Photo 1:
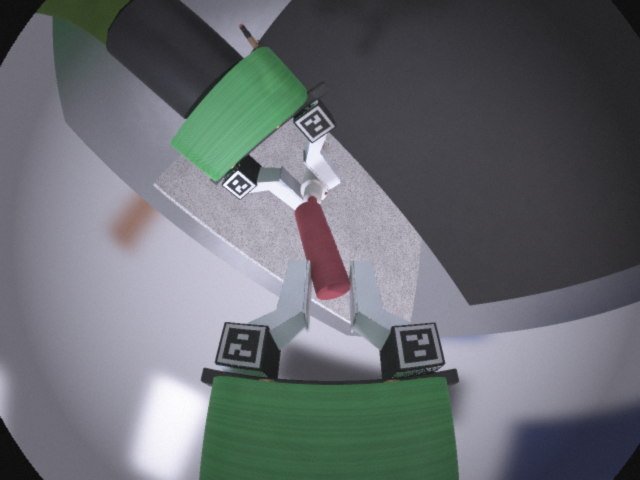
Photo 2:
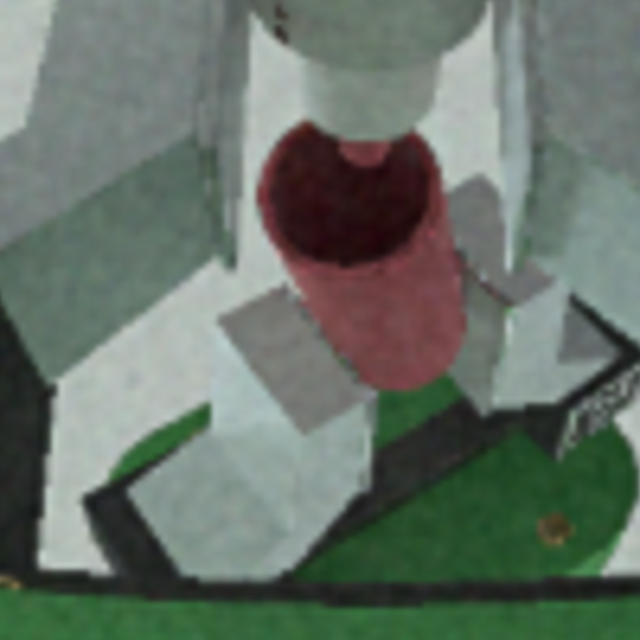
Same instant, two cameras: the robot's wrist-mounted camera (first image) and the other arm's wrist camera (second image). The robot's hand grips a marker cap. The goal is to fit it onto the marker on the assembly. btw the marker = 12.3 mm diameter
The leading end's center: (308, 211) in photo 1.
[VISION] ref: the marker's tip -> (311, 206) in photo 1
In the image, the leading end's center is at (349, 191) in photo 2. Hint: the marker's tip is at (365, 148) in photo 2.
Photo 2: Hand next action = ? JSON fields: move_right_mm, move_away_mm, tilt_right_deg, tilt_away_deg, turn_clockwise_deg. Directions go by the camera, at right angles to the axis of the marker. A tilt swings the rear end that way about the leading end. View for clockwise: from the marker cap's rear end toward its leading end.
{"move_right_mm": 1.3, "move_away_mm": 0.9, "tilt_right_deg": -6, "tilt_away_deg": -19, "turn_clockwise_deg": 0}
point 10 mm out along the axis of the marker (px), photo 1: (310, 216)
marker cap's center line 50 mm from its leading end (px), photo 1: (332, 287)
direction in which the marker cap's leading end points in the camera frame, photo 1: [-0.27, -0.76, 0.59]
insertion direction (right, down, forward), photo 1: [0.01, -0.65, 0.76]
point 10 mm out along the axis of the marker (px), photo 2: (363, 218)
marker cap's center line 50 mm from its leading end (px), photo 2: (396, 320)
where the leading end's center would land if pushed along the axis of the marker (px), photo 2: (349, 156)
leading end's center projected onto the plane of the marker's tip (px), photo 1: (308, 206)
